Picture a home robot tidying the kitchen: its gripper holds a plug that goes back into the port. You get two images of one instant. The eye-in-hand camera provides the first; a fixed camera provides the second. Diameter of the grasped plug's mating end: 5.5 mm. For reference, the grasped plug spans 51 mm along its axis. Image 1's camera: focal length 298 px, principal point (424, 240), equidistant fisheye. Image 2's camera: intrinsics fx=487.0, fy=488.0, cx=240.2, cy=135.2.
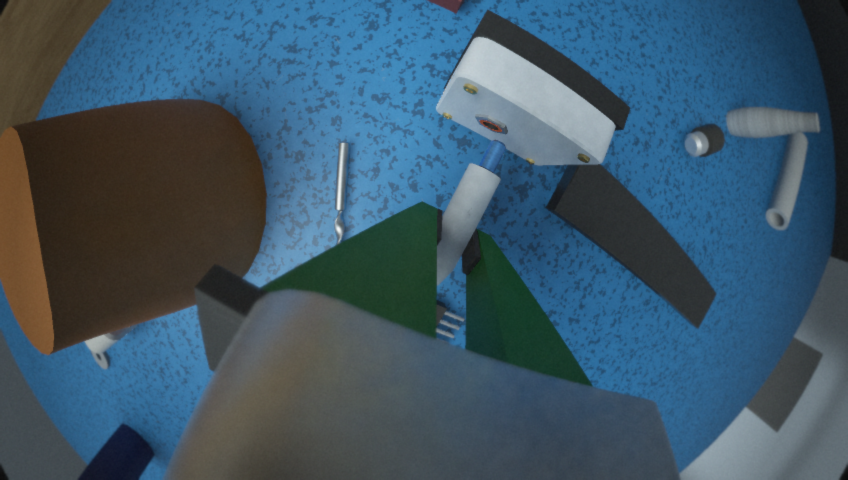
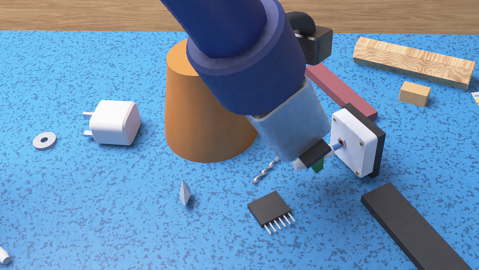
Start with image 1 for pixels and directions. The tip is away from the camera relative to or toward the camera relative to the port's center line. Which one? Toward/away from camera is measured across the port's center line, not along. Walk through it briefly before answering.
Image 1: tip at (499, 142), port at (490, 126)
Image 2: tip at (340, 145), port at (341, 143)
Let g be the gap along the axis, d the offset away from image 1's camera, and s the offset to the right in image 1
s ≈ 5.0 mm
In image 1 it looks 3.7 mm out along the axis: 0.96 g + 0.27 d - 0.01 s = 3.7
In image 2 it looks 1.2 mm across the axis (down is positive): 0.76 d + 0.65 s = 1.2
Solving: g = 4.7 mm, d = -2.7 mm
Answer: toward

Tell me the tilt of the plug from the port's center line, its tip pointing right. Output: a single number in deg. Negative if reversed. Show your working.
Tip at (499, 142)
30 mm back along its center line: (458, 223)
If it were straight, that would be at (460, 224)
The difference has a component of 2.5 px left
At about 3.07 px/mm, that's 2.5 / 3.07 = 0.8 mm
Its tail end leans asin(0.8 / 30) = 2° that way, so its tip points right
Answer: 2

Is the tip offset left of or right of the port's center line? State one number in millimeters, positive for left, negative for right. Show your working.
Tip at (499, 142), port at (490, 126)
Gap along the axis ≈ 4.6 mm
Pushed straight in, it lands at (505, 130)
Its miss has a component of 15.1 px right
Scale that way ≈ 3.01 px/mm
Offset = 15.1 / 3.01 = 5.0 mm
Answer: -5.0
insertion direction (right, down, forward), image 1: [0.42, -0.89, -0.16]
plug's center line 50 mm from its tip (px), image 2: (295, 165)
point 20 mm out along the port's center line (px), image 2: (324, 151)
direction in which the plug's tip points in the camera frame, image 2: [0.88, -0.38, 0.29]
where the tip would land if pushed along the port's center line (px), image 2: (344, 143)

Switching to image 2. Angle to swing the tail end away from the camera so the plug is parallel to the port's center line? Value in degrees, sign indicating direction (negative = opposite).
-1

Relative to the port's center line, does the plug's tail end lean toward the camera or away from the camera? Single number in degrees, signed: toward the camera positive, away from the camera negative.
-1
